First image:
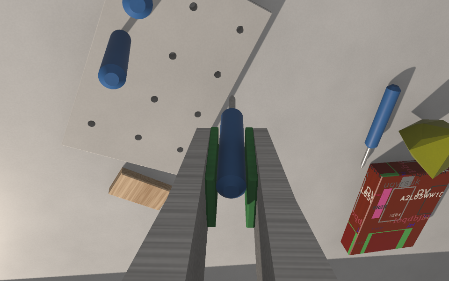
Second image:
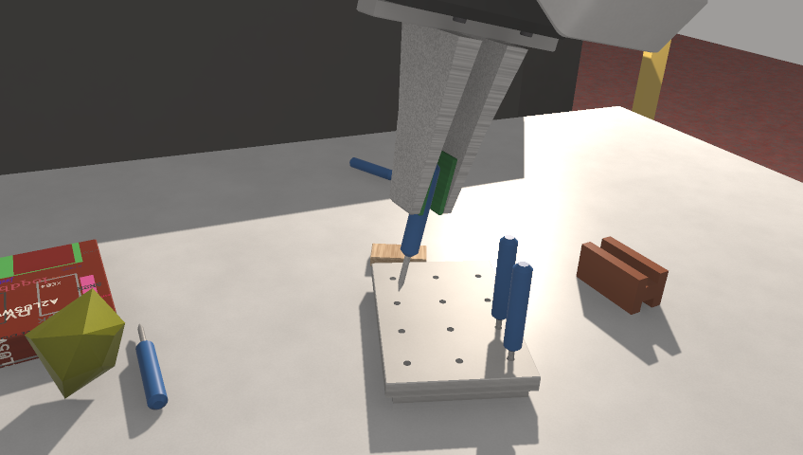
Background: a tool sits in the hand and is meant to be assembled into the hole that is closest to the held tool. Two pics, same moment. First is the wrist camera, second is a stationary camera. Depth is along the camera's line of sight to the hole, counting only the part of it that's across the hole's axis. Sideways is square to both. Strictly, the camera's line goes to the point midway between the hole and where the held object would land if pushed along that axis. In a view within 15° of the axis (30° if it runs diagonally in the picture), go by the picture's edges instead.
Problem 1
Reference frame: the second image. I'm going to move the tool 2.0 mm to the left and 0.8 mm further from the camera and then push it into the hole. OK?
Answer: Not yet. That move goes the wrong way. Swing the tool's back end 11° to the left and 6° nearer to the camera, pivoting on its tip. Move the tool 2.0 mm to the right and 0.8 mm further from the camera. Then slide it straight in.

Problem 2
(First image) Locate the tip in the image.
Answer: (232, 95)

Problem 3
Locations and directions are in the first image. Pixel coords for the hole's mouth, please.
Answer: (217, 74)

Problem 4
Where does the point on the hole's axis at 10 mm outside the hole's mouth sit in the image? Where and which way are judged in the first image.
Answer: (221, 82)

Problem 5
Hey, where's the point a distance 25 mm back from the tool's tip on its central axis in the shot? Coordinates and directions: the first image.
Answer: (231, 123)

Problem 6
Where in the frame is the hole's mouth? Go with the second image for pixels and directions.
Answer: (401, 331)

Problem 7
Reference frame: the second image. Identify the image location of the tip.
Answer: (398, 291)

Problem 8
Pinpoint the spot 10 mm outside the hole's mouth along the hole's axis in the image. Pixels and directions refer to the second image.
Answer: (402, 313)

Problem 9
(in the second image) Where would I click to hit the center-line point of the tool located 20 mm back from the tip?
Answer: (408, 252)

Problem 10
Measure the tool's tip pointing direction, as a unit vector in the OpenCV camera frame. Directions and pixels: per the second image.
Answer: [-0.22, 0.91, 0.36]

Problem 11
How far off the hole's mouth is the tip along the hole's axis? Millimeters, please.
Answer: 22.8 mm

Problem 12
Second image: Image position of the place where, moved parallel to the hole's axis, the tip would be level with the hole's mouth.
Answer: (397, 332)

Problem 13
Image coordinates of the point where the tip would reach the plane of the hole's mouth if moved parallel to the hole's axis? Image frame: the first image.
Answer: (222, 75)

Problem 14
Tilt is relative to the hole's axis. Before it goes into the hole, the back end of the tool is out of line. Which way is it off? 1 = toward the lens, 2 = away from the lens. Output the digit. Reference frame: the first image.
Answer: 1

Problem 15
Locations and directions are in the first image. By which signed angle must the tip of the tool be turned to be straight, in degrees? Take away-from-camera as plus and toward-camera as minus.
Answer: -7°
